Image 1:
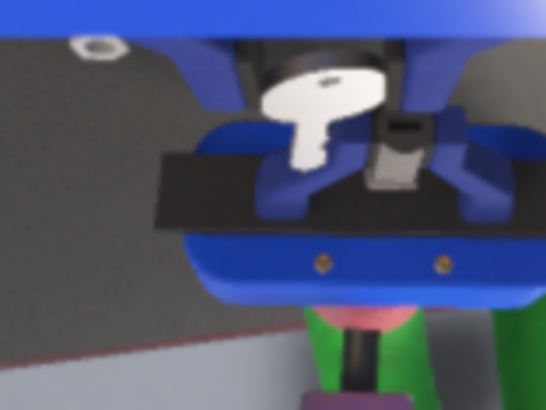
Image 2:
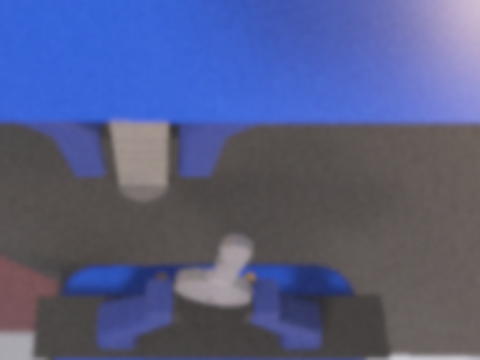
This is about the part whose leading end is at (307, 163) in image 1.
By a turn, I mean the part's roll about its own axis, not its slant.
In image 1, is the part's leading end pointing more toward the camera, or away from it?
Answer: Away

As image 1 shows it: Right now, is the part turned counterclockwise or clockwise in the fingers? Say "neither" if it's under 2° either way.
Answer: Counterclockwise
